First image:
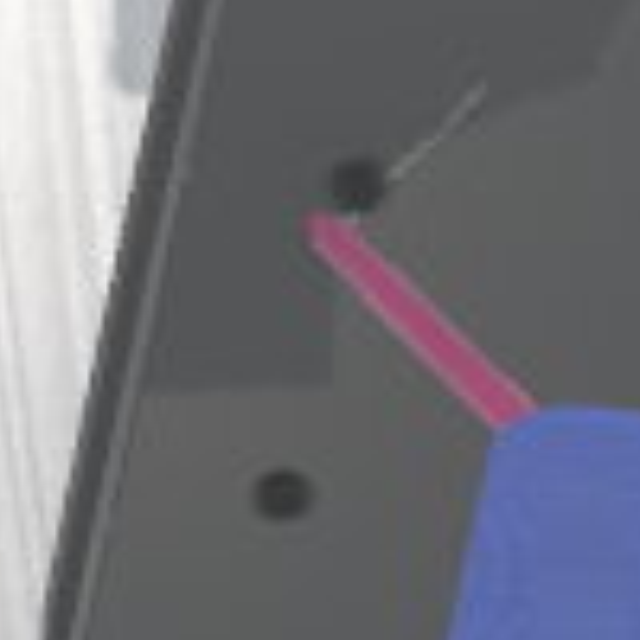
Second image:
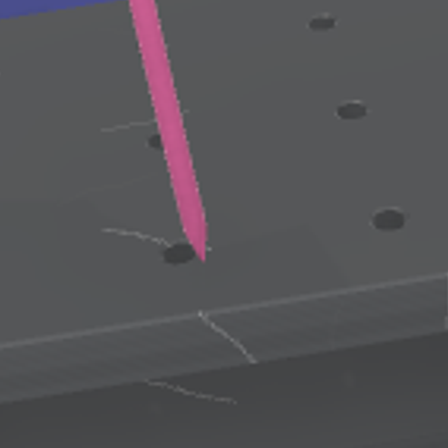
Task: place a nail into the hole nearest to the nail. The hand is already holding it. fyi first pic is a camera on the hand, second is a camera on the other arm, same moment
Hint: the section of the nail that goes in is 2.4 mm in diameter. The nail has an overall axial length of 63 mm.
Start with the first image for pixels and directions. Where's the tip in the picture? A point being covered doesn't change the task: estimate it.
(311, 215)
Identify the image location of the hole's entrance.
(358, 186)
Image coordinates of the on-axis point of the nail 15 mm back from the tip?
(405, 309)
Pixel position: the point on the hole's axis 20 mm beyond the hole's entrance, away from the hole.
(395, 326)
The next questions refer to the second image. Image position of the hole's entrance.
(178, 251)
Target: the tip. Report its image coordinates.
(202, 260)
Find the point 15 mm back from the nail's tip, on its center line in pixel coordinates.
(169, 121)
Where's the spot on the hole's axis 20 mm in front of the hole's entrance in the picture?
(150, 84)
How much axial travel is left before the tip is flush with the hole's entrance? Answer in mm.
0 mm
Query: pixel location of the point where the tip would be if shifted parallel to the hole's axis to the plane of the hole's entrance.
(203, 262)
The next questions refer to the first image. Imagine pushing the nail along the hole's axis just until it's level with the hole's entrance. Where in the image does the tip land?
(311, 213)
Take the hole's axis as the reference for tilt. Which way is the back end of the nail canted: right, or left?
It's canted right.
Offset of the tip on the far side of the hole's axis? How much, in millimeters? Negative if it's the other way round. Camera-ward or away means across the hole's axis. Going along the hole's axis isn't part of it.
1
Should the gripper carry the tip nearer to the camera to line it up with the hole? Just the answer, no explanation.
Yes
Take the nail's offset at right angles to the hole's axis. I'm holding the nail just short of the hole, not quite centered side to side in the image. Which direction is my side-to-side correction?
Rightward.
